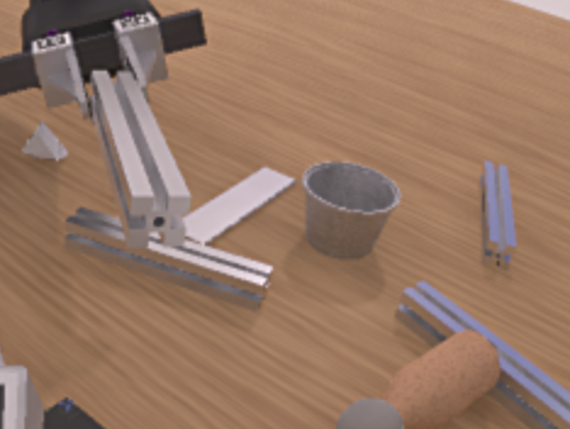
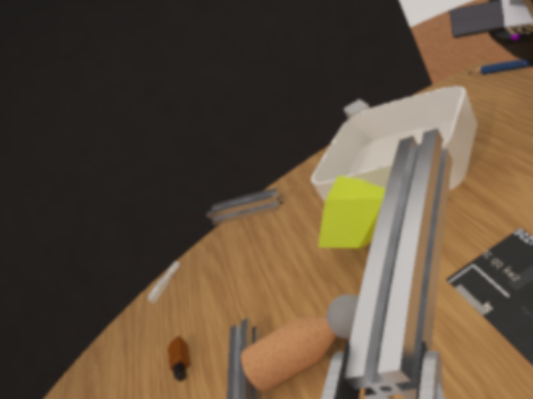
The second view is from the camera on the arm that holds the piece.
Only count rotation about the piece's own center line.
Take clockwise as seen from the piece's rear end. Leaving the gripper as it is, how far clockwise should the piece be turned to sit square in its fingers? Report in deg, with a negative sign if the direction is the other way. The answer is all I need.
+16
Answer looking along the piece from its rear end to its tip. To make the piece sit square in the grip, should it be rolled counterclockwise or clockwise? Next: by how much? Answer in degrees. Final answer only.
clockwise, 16°
